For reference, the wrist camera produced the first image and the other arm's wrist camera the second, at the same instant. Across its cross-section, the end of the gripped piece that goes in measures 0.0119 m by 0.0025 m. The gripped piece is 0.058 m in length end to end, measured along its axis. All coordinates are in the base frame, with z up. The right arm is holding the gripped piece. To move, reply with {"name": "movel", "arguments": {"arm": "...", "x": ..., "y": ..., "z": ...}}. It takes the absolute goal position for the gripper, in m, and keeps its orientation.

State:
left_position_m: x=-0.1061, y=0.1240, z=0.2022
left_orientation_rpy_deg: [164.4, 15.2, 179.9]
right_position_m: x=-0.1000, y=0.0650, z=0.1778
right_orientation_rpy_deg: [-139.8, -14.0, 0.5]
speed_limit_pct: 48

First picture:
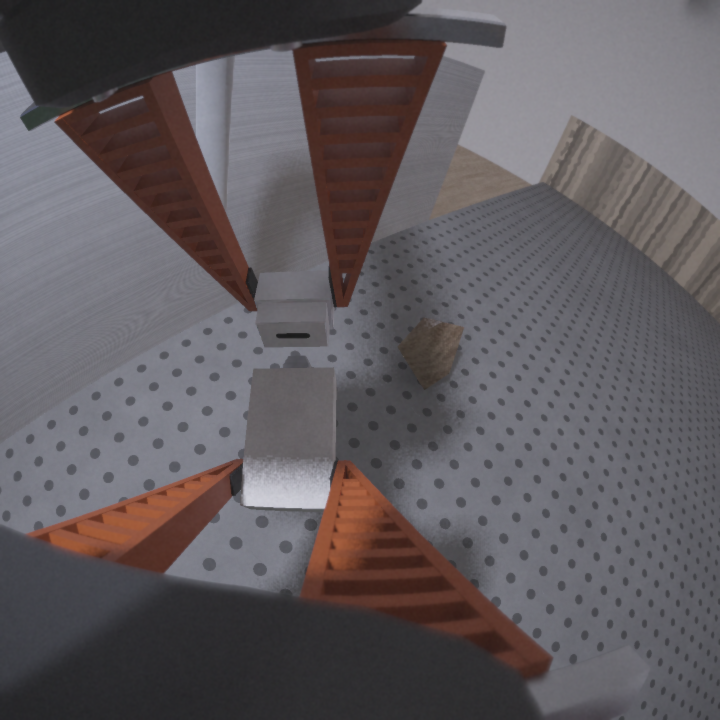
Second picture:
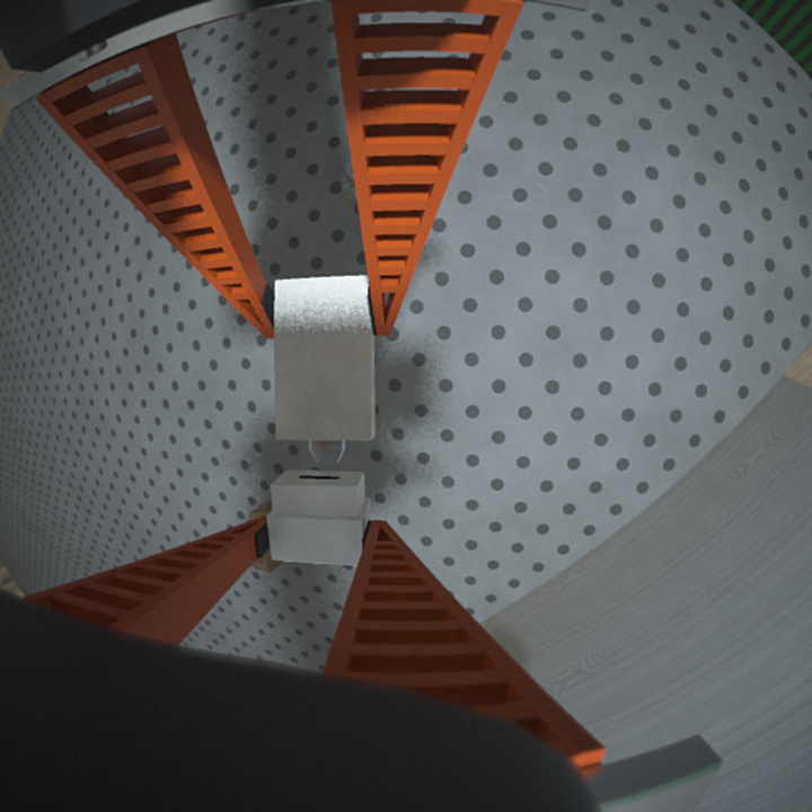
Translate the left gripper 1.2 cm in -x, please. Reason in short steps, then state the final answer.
Now at x=-0.1061, y=0.1240, z=0.2022
Move by x=-0.0120, y=0.0000, z=0.0000
x: -0.1061 - 0.0120 = -0.1181
y: 0.1240 + 0.0000 = 0.1240
z: 0.2022 + 0.0000 = 0.2022
So: {"name": "movel", "arguments": {"arm": "left", "x": -0.1181, "y": 0.1240, "z": 0.2022}}
